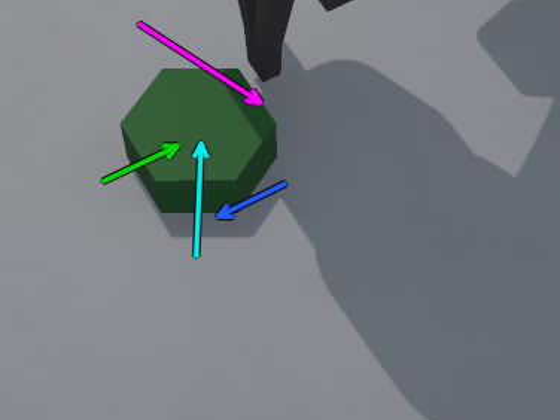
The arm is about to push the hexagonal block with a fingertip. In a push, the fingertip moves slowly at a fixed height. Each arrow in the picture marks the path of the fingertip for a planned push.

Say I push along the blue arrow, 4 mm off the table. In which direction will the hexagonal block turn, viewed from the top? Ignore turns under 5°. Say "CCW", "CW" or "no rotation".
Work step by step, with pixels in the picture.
The push goes from (284, 183) to (218, 216).
In the picture, it goes mostly left.
The center of mass is at (200, 140). Projected to the push's height, it's at (201, 152).
The push's line passes below the center of mass.
Pushing left, below the center of mass, turns it clockwise.
Answer: CW
